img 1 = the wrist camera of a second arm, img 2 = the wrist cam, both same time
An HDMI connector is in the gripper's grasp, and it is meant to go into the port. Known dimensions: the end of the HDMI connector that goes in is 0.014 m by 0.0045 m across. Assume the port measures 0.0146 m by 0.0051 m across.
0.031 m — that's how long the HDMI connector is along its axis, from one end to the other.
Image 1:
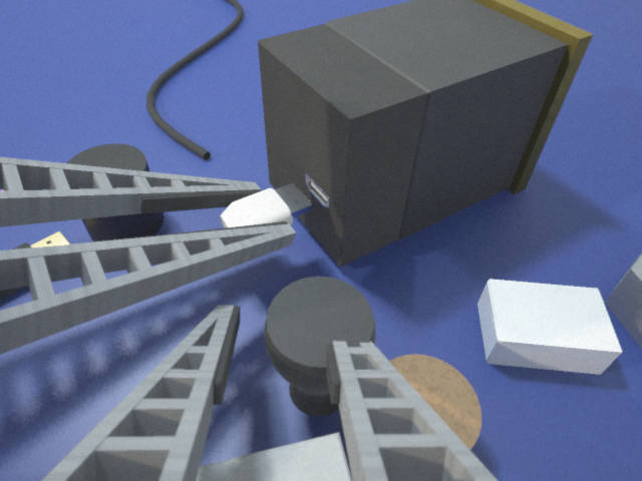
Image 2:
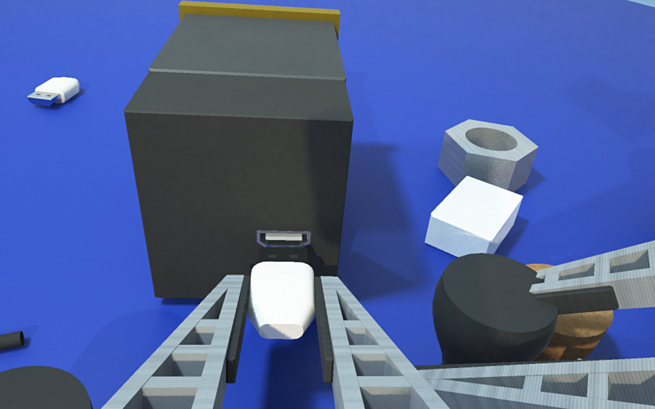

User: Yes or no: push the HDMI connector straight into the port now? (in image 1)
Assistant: Yes. It's lined up and straight, so push it straight in.
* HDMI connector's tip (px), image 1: [302, 197]
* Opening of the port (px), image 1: [317, 192]
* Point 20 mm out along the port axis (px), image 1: [269, 211]
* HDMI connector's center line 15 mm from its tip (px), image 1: [266, 212]
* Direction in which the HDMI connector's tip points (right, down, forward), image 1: [0.85, -0.38, 0.37]
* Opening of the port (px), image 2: [283, 239]
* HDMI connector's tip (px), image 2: [283, 252]
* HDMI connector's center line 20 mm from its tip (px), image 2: [281, 300]
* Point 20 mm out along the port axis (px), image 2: [282, 284]
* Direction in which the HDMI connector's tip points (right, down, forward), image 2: [-0.05, -0.57, 0.82]
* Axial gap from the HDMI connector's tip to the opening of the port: 6.1 mm
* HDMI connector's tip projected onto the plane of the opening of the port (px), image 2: [283, 239]
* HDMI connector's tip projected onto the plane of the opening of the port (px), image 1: [316, 192]
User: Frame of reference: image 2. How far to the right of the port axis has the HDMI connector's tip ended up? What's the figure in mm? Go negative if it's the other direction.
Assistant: 0.0
